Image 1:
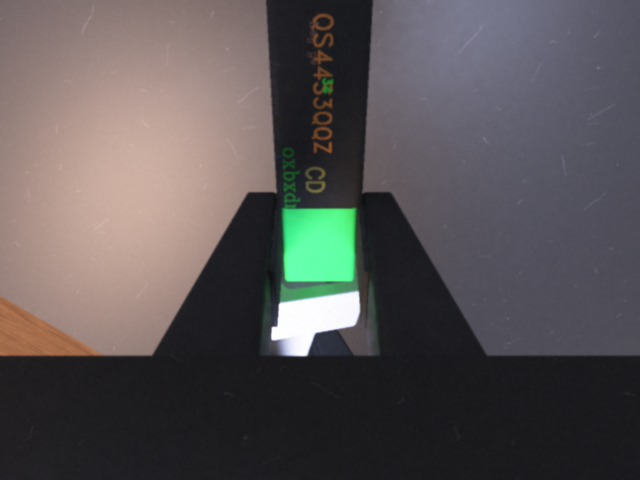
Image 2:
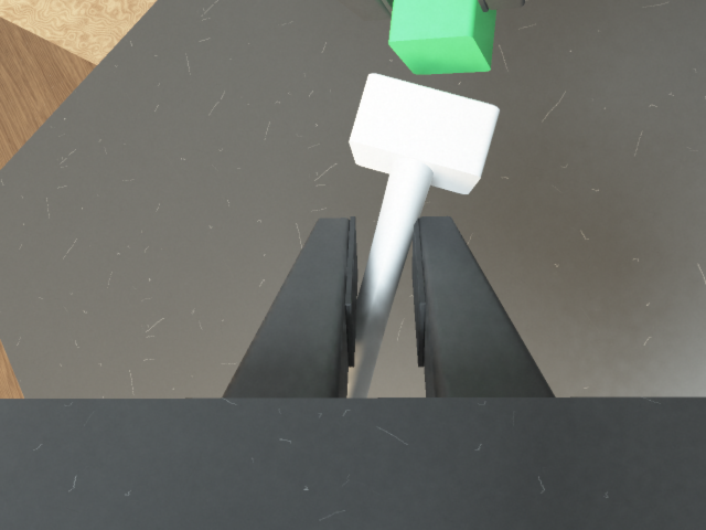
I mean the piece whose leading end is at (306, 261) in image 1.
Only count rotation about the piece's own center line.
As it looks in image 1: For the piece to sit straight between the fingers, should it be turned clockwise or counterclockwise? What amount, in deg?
Counterclockwise, 1°

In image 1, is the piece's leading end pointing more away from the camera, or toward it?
Toward

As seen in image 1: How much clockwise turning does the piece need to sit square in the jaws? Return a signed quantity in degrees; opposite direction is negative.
-1
